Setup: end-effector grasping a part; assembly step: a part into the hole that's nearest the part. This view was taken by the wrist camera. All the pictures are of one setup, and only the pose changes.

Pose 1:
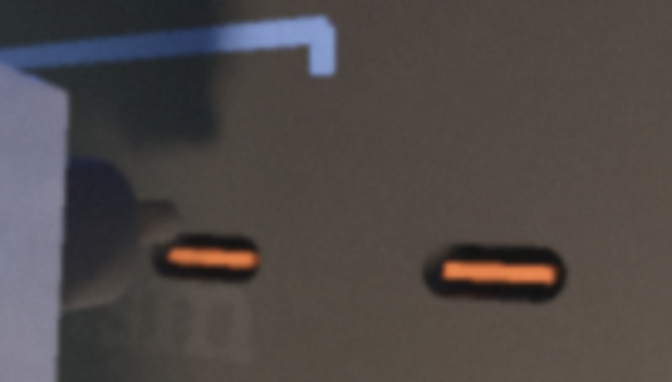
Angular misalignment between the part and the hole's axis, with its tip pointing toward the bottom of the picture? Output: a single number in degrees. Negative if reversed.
-6
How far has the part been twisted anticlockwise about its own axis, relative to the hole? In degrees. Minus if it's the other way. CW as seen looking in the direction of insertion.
0
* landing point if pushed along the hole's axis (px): [197, 221]
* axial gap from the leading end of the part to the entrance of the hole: 7.1 mm

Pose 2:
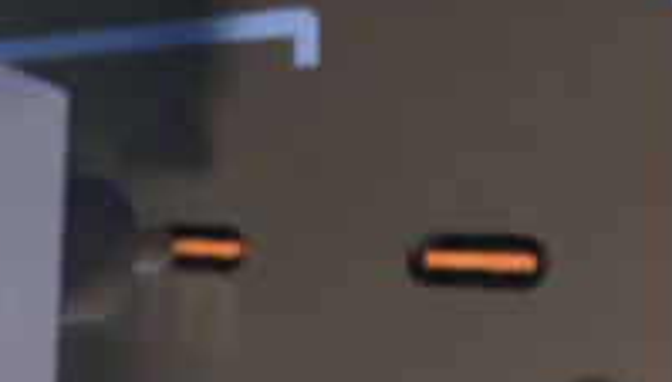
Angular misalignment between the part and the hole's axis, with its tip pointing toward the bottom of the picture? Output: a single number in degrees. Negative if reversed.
0
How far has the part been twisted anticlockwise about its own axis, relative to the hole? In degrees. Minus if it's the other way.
0
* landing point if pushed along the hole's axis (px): [189, 247]
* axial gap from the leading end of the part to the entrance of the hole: 6.9 mm
